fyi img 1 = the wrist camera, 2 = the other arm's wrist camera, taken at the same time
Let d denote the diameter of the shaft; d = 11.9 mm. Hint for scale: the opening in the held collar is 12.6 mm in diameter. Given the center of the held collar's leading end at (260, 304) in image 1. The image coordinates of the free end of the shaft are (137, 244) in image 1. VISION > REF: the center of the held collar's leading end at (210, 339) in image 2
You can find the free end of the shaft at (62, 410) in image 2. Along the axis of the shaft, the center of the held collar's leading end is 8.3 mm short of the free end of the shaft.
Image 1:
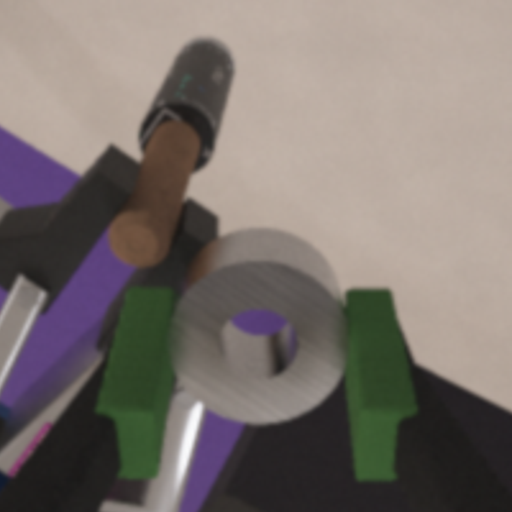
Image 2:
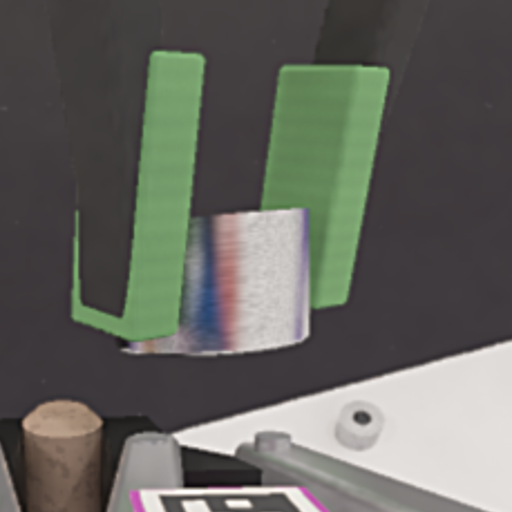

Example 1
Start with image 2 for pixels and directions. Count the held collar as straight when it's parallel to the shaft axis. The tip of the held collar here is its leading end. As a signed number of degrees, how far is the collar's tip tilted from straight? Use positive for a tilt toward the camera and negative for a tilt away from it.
+7°
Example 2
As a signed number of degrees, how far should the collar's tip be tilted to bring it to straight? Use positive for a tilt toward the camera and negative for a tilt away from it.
-7°
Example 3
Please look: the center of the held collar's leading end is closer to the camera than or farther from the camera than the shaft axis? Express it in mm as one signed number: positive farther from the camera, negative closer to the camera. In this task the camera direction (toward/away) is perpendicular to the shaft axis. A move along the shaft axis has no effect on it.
9.9
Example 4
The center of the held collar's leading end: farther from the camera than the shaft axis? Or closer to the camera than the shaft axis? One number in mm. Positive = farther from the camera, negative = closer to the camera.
9.9
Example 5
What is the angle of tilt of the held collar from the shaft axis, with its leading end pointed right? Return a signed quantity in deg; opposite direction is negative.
4
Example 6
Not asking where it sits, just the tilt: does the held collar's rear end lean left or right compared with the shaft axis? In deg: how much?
4° left
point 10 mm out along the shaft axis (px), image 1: (127, 268)
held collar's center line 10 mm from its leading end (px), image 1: (259, 325)
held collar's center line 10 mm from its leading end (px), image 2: (208, 273)
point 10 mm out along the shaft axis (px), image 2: (60, 345)
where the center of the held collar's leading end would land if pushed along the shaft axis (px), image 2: (206, 390)
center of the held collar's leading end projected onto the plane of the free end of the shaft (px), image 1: (261, 282)
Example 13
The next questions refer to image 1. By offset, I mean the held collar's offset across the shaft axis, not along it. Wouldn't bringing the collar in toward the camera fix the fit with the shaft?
Yes
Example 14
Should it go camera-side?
Yes.
